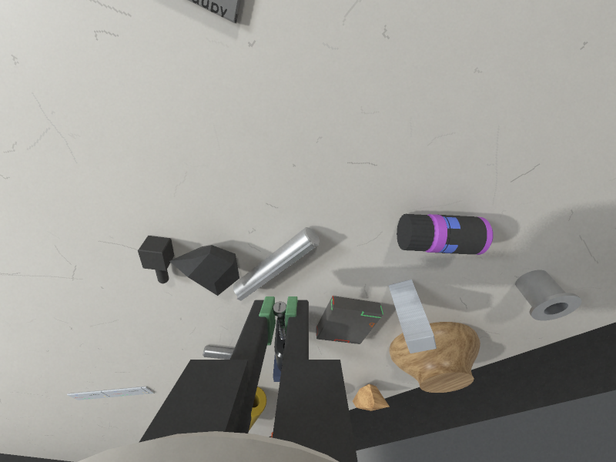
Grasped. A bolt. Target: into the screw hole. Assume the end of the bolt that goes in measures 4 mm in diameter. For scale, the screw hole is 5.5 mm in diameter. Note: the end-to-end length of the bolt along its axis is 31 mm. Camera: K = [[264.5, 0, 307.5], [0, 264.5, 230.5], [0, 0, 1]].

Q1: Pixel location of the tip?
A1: [283, 336]
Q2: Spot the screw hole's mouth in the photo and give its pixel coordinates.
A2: [286, 345]
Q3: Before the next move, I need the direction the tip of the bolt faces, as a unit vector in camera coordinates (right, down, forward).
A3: [0.01, 0.77, 0.64]
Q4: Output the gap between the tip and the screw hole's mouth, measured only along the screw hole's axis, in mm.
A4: 23.3 mm
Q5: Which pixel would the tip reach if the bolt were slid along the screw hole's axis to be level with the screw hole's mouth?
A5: [285, 354]
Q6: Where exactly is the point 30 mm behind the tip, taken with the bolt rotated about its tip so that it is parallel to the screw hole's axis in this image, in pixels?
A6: [280, 308]
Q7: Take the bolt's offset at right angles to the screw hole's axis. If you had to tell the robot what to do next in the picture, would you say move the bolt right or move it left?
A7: I'd say move it right.
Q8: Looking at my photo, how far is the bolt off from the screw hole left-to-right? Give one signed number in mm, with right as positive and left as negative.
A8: -1.5 mm
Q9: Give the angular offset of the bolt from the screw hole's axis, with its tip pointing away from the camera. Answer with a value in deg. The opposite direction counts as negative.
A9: 0.0
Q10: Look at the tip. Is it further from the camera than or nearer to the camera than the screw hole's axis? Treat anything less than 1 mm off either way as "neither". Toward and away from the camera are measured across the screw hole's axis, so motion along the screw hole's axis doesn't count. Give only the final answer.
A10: nearer
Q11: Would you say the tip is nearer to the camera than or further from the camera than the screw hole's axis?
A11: nearer
